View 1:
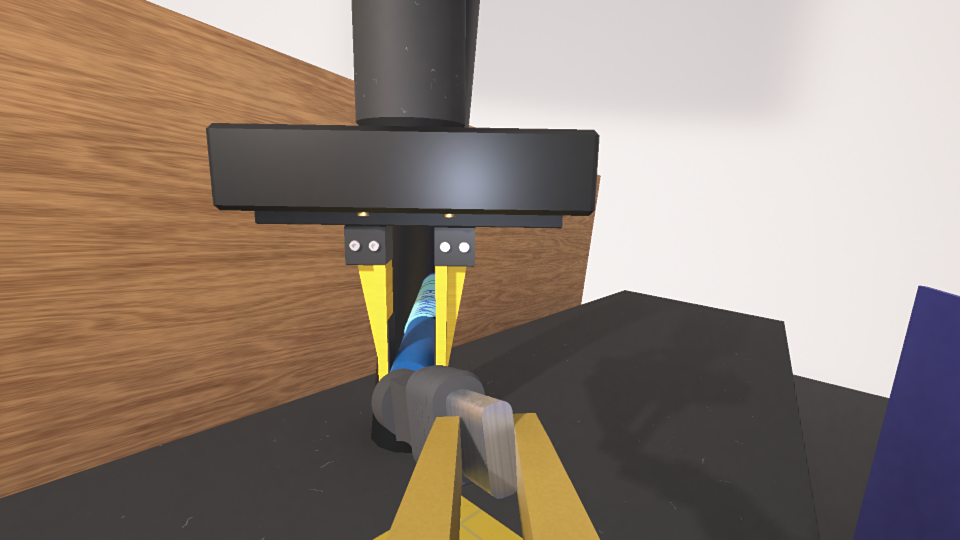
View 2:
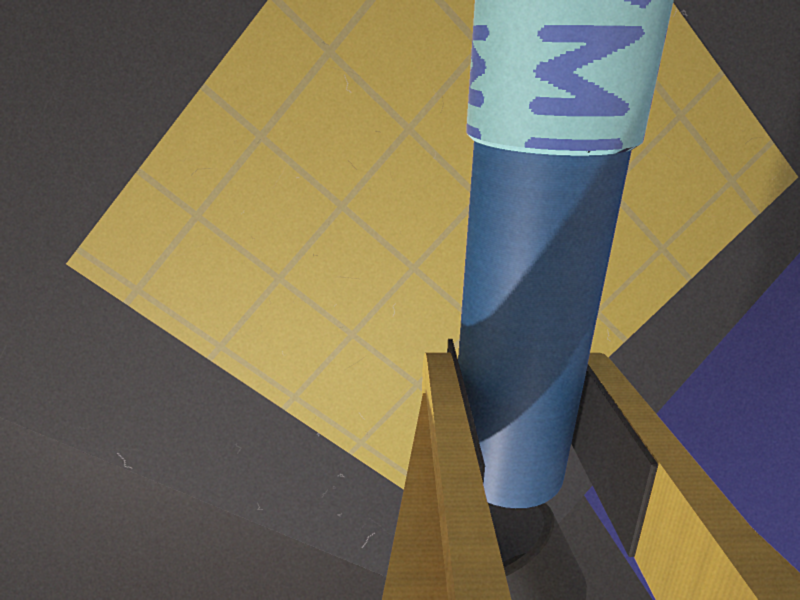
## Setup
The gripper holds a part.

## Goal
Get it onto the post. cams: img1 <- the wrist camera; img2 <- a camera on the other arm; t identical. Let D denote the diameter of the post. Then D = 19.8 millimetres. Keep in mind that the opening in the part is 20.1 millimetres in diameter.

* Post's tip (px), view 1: (410, 383)
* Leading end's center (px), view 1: (401, 399)
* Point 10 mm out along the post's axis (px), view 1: (406, 395)
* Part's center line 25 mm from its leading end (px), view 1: (423, 410)
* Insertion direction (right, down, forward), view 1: [-0.01, -0.25, 0.97]
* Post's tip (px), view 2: (506, 463)
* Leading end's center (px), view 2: (493, 535)
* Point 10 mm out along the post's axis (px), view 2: (500, 503)
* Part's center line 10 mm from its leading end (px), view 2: (515, 579)
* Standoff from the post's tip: 16.1 mm
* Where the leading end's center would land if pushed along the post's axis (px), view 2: (501, 471)
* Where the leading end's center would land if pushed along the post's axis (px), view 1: (407, 379)

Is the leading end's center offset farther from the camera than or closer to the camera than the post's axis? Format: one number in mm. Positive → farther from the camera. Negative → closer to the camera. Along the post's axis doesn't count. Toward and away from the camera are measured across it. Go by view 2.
-2.1

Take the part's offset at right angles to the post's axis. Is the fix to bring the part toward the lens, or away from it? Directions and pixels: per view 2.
Away from the lens, 2.1 mm.

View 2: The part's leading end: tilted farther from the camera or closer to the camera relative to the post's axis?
Farther

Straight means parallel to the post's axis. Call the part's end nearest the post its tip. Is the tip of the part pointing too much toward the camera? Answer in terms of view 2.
No

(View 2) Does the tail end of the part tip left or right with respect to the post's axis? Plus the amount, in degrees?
32° right

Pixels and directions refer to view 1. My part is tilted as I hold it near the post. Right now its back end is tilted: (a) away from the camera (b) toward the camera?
b

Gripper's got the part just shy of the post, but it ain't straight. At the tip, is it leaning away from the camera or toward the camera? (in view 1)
Away

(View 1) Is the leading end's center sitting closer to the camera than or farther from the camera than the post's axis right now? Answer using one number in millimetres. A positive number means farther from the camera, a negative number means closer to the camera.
-1.5
